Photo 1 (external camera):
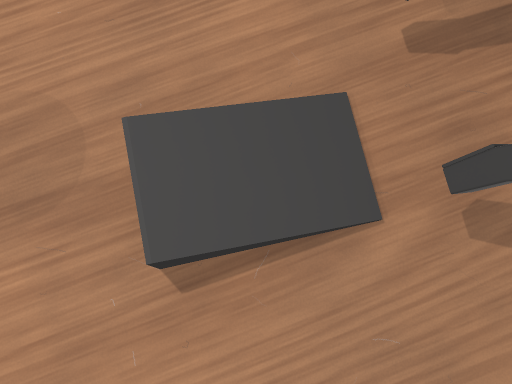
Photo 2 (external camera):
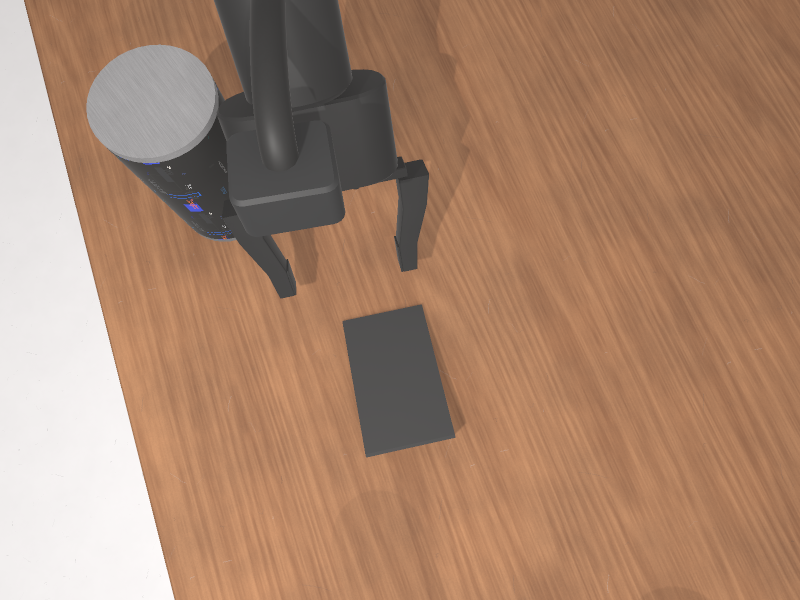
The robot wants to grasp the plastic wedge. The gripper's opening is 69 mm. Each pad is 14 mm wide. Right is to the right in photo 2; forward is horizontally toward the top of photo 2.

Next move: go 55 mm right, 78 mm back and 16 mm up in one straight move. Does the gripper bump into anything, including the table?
No
